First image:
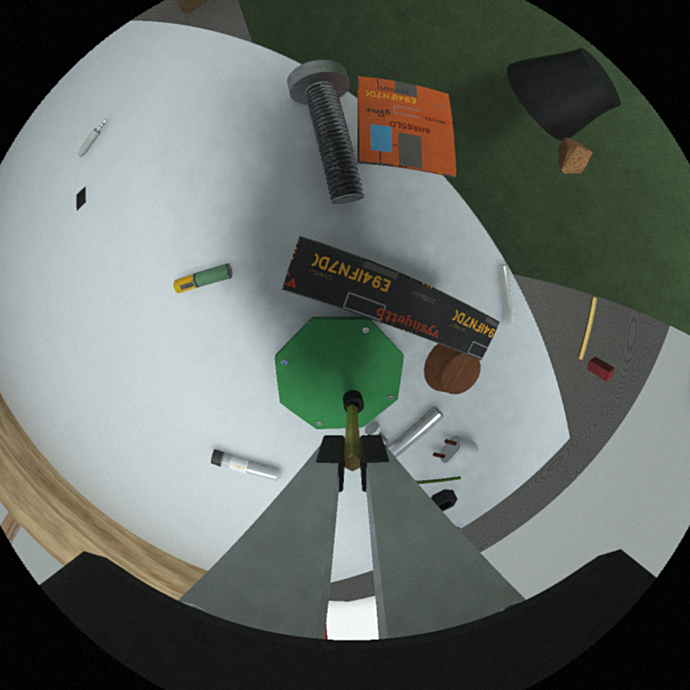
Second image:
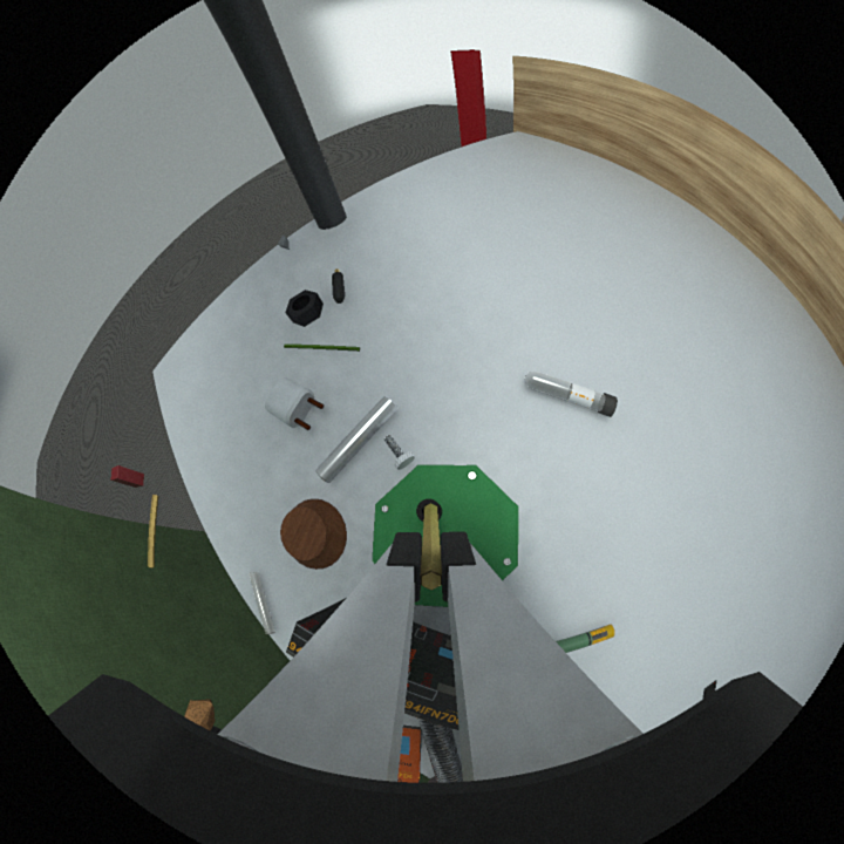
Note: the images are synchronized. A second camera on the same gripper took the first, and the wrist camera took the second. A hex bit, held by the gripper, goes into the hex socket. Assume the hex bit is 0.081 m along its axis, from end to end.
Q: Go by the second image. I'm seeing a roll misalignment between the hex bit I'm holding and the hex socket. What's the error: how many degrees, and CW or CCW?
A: 21° CW

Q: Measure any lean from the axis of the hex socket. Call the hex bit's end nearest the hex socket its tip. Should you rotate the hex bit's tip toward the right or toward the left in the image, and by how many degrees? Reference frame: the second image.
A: Toward the right, 6°

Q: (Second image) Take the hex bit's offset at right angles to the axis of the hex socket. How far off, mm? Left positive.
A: -1.7 mm

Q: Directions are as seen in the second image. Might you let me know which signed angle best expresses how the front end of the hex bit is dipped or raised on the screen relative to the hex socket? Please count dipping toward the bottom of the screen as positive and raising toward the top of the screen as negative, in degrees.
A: -21°
